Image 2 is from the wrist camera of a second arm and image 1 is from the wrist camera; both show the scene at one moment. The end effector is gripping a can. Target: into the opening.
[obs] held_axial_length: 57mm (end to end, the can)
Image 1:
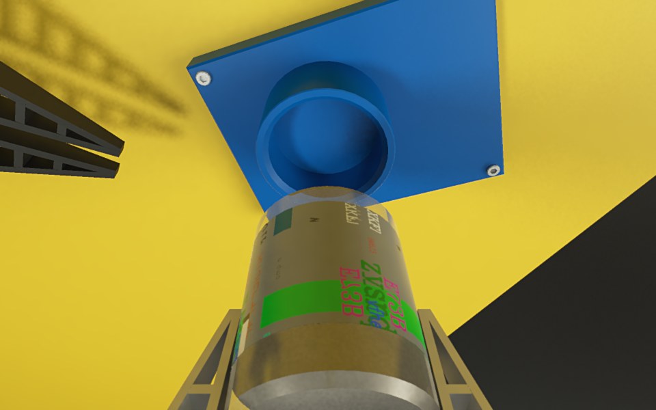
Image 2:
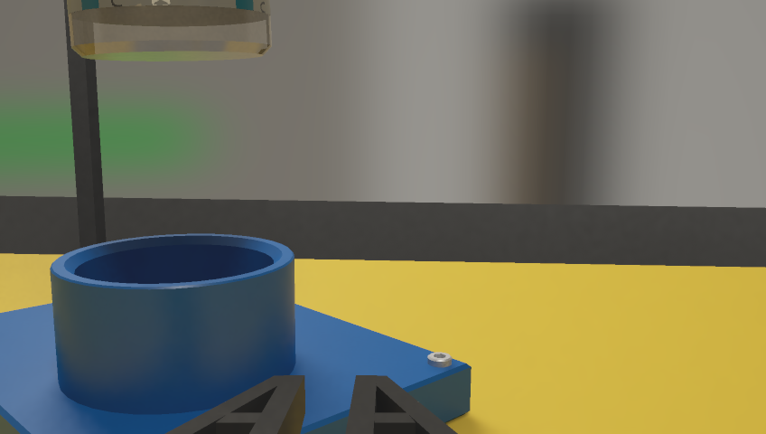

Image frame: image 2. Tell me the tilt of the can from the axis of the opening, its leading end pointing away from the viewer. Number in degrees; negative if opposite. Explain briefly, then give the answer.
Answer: If it were straight, the can would be seen about 92° from end-on
It's seen about 93° from end-on
Its tail end leans 93 - 92 = 1° away from the viewer, so its leading end points toward the viewer
So: -1
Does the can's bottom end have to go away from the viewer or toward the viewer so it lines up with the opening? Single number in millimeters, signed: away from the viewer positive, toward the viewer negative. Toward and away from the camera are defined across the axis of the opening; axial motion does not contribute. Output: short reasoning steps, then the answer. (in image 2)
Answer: Image 2: leading end at [175, 56], opening at [177, 256]
Image 1: leading end at [326, 240], opening at [325, 155]
Let g be the gap along the axis, d the offset away from image 2's camera, and s the offset to the right in image 2
s ≈ 1.4 mm
In image 2 it looks 44.8 mm out along the axis: 0.98 g + 0.22 d = 44.8
In image 1 it looks 1.0 mm across the axis (right is positive): 0.99 d - 0.17 s = 1.0
Solving: g = 45.4 mm, d = 1.3 mm
So: -1.3
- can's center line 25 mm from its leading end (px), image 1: [328, 306]
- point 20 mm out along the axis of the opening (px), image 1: [324, 186]
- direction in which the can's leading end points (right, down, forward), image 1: [-0.03, -0.62, 0.79]
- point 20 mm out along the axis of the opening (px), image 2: [173, 171]
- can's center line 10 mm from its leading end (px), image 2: [172, 10]
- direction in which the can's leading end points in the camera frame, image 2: [0.02, 0.99, 0.16]
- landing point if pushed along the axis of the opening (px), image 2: [183, 254]
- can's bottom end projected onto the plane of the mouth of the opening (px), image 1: [327, 159]
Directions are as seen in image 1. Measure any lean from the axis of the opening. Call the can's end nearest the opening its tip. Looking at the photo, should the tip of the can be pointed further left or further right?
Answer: It should be pointed further right.
